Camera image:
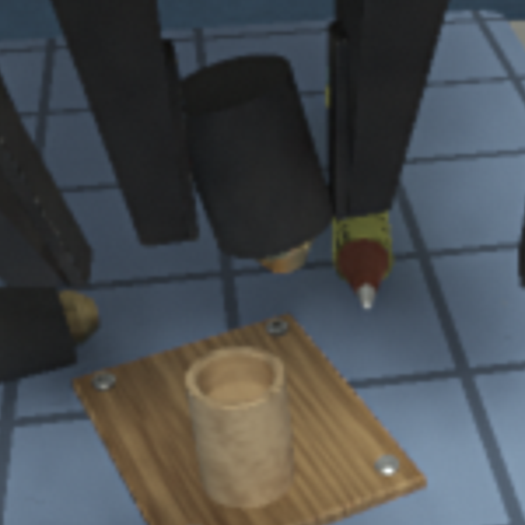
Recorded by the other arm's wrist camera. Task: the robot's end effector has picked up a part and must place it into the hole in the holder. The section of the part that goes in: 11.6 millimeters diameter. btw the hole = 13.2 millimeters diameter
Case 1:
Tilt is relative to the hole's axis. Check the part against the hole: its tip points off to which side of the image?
Right
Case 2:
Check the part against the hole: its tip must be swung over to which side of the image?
Left
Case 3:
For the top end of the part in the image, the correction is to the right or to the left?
right
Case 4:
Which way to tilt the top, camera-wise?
Toward the camera.
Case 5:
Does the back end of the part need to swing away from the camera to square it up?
No
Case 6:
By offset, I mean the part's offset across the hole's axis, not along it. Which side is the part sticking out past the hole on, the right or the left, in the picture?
right
